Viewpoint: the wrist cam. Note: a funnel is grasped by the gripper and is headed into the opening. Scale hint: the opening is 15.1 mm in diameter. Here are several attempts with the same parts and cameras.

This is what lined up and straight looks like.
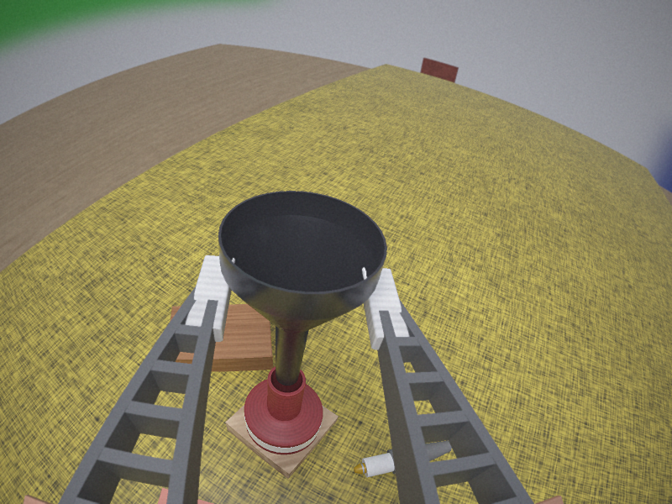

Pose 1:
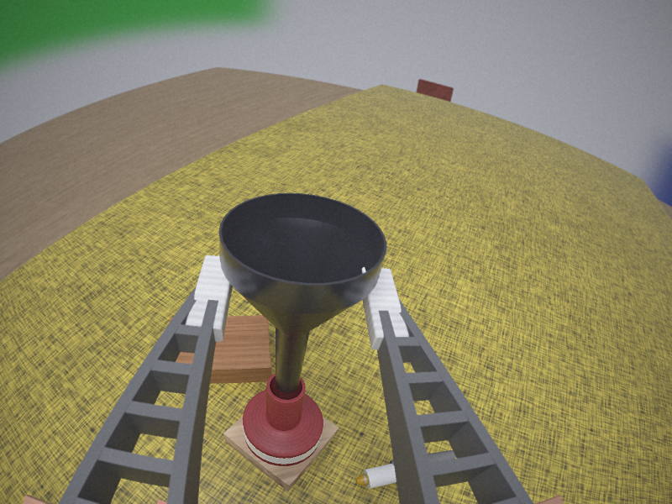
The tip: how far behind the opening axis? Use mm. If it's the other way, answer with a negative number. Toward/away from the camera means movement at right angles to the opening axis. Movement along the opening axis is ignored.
0.0
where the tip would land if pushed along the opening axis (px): x=287, y=386
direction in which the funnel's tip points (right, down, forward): [-0.15, 0.82, 0.56]
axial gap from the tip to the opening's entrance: 2.2 mm

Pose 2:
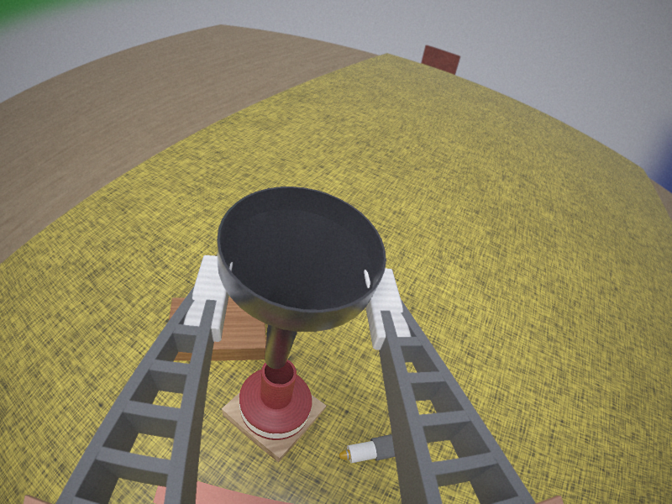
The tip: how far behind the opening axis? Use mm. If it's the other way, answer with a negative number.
-1.4
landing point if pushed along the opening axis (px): x=274, y=373
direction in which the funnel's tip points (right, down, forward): [-0.24, 0.67, 0.70]
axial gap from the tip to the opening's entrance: 14.7 mm

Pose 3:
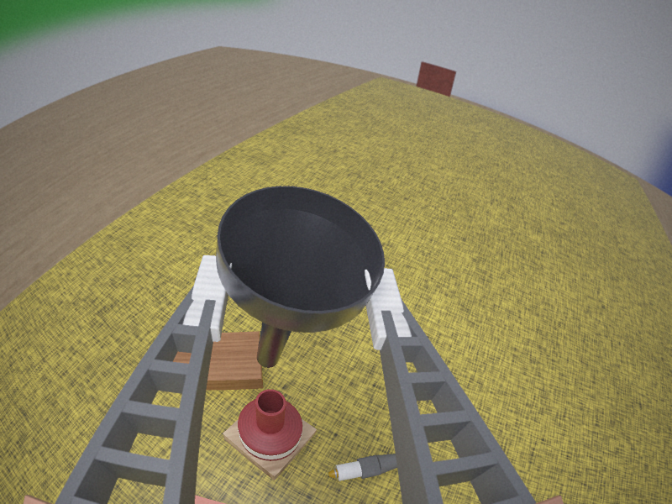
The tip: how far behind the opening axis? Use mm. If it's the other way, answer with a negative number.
-0.9
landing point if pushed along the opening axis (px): x=266, y=403
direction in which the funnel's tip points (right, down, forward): [-0.28, 0.66, 0.69]
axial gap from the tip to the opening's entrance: 48.9 mm

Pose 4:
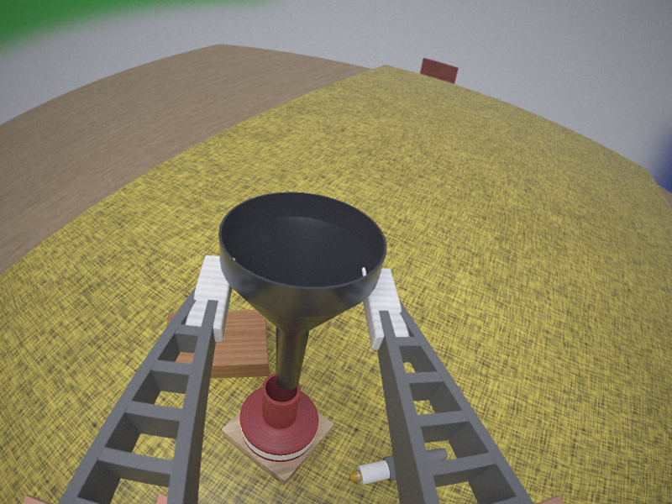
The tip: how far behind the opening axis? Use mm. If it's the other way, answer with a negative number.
1.4
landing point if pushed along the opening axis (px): x=286, y=386
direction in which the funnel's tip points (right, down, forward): [-0.15, 0.80, 0.58]
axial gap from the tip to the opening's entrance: 5.9 mm

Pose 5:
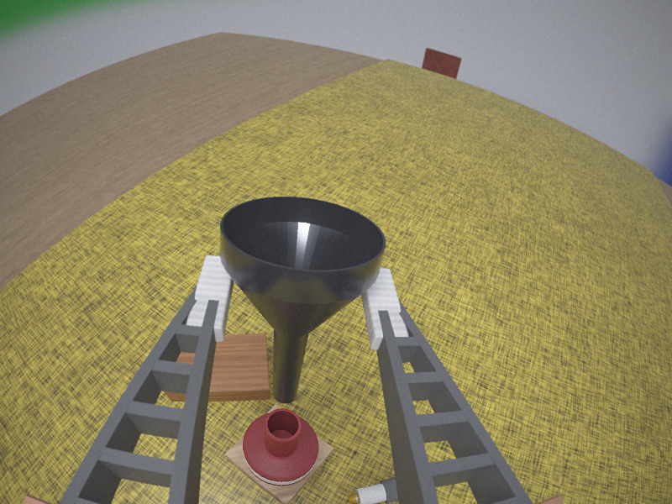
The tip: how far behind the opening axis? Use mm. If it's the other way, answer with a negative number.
6.0
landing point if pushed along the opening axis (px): x=282, y=413
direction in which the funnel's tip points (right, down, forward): [-0.16, 0.87, 0.47]
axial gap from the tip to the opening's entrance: 22.4 mm

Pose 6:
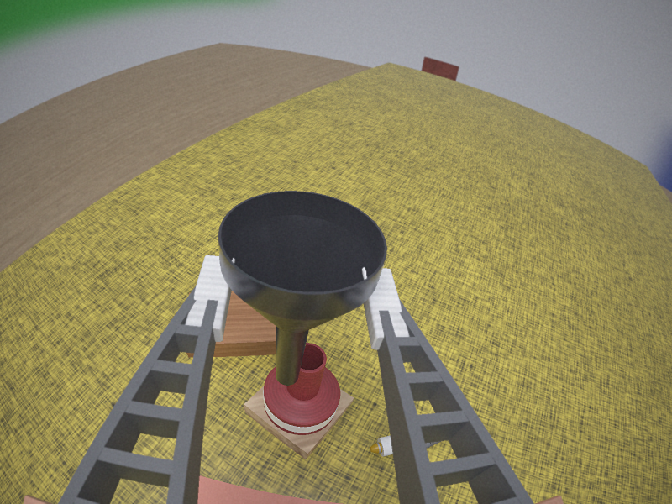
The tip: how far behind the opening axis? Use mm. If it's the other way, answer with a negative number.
-12.6
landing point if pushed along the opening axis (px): x=287, y=375
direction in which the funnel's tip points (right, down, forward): [-0.16, 0.77, 0.61]
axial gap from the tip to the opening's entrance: 0.2 mm

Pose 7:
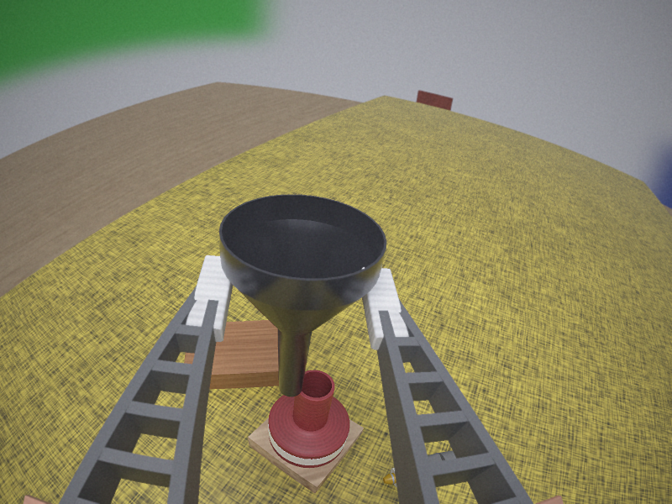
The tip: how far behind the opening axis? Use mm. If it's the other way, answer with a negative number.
-3.6
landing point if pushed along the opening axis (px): x=290, y=387
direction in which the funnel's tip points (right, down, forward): [-0.13, 0.84, 0.53]
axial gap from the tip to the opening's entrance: 0.2 mm
